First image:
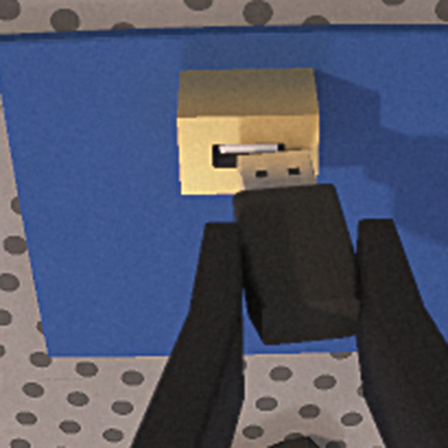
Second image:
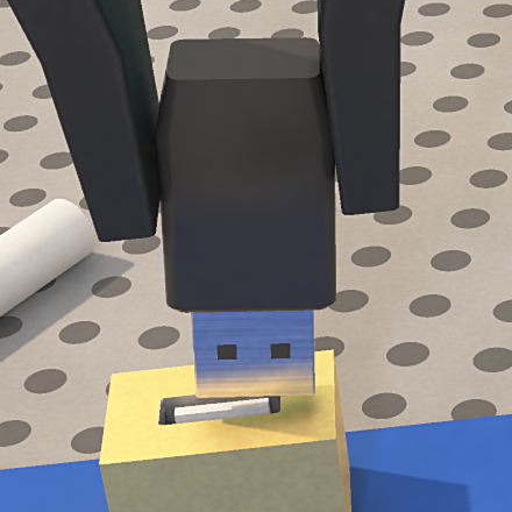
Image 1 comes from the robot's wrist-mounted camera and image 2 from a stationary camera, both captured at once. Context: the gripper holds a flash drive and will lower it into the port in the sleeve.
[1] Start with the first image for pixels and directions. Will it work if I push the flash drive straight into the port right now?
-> No. Tilt the flash drive's rear end 6° to the left and 2° nearer to the camera, pivoting on its leading end. Move the flash drive 3.9 mm to the left. Then slide it straight in.
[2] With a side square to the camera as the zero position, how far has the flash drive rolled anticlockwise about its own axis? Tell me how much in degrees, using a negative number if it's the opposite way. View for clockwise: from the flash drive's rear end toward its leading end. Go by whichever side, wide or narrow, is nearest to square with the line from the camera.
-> -11
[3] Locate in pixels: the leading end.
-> (272, 162)
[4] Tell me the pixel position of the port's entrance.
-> (248, 155)
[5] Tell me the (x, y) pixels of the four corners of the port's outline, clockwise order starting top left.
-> (211, 144), (285, 143), (285, 166), (212, 168)
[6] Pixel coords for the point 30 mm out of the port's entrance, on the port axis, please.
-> (253, 274)
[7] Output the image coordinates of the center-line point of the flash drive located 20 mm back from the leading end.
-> (291, 241)
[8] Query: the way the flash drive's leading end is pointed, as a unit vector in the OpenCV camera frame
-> [-0.12, -0.66, 0.74]
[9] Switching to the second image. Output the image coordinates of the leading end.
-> (255, 384)
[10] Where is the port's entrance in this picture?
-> (220, 405)
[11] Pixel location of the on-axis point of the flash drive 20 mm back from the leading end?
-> (249, 216)
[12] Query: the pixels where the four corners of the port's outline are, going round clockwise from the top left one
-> (160, 398), (280, 385), (280, 412), (158, 425)
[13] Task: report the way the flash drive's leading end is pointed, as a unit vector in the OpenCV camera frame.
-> [-0.01, 0.86, 0.51]
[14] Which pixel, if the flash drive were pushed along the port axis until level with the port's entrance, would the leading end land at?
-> (258, 401)
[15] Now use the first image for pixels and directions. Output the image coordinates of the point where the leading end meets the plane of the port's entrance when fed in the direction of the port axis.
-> (272, 155)
